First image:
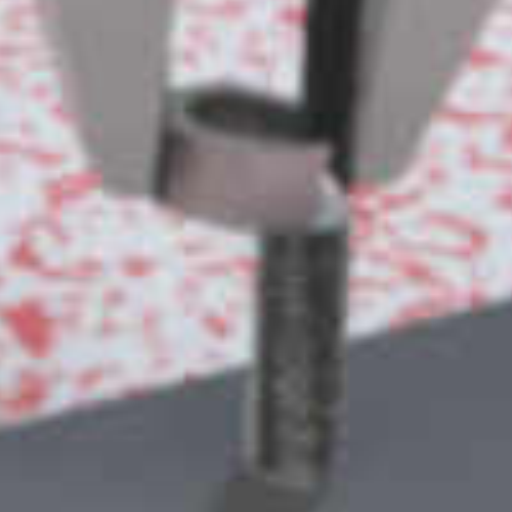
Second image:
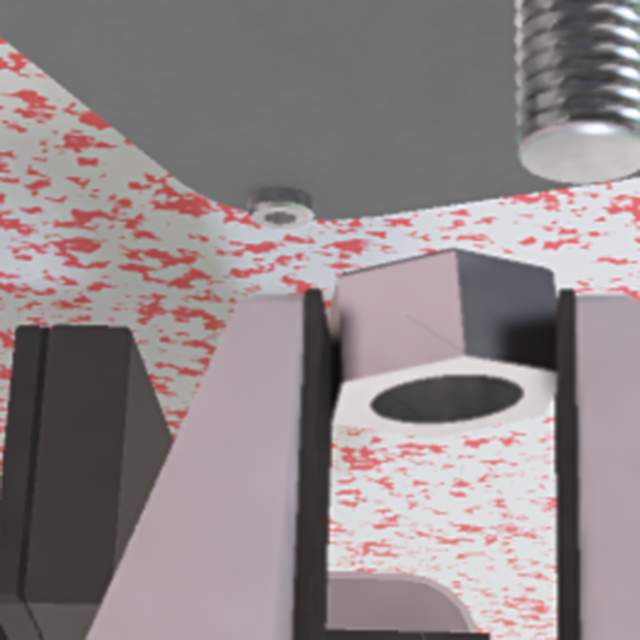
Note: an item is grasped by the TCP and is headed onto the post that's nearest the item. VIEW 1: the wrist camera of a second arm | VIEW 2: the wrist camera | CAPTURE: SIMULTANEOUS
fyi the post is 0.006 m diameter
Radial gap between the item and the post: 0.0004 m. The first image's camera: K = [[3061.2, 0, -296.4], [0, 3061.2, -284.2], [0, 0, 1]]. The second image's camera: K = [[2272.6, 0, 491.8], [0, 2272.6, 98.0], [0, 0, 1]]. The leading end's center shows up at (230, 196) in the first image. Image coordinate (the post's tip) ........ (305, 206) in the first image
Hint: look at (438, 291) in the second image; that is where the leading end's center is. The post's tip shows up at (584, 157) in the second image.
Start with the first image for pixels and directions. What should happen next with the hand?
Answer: Tilt the item's rear end 5° left, pivoting on its leading end. Move the item 4.5 mm right and 7.7 mm away from the camera. Then slide it straight on.
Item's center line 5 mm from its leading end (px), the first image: (241, 117)
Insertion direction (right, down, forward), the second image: [0.00, -0.90, 0.44]
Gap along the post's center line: 3.8 mm
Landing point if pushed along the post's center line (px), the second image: (438, 213)
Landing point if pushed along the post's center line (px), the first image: (227, 256)
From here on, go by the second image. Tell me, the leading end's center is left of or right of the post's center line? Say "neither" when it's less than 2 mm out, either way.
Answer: Left
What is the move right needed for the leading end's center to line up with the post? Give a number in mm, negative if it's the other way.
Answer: 6.5
